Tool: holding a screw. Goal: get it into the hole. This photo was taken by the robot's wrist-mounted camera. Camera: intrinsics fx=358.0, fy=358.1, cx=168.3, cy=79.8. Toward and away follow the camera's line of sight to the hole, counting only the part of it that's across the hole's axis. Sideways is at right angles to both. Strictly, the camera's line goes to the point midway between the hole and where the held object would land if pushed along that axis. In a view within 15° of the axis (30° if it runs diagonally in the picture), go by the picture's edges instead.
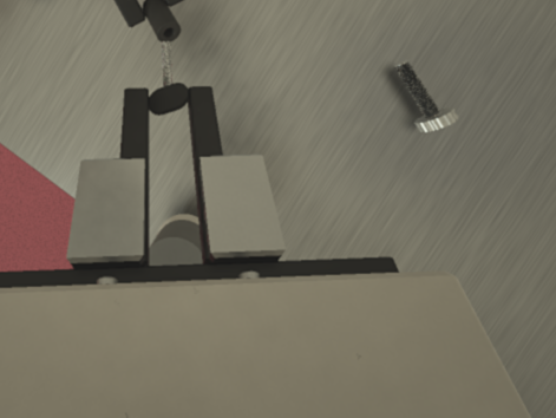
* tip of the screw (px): (165, 43)
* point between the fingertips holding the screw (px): (168, 93)
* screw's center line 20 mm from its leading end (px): (167, 76)
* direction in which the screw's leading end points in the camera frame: [-0.04, -0.73, 0.68]
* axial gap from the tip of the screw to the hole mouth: 4.3 mm
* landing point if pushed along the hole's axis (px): (162, 38)
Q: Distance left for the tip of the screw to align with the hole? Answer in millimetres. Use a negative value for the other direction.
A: -3.6
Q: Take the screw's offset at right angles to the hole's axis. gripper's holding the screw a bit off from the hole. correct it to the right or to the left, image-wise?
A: to the right
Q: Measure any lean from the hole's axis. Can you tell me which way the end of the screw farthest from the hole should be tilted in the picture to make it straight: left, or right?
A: Right
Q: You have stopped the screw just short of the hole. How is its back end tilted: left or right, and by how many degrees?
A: Left, 16°
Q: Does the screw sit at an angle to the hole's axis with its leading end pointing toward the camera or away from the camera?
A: away
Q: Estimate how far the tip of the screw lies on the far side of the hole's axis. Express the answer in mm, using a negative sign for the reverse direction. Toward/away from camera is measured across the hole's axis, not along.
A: 0.6
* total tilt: 18°
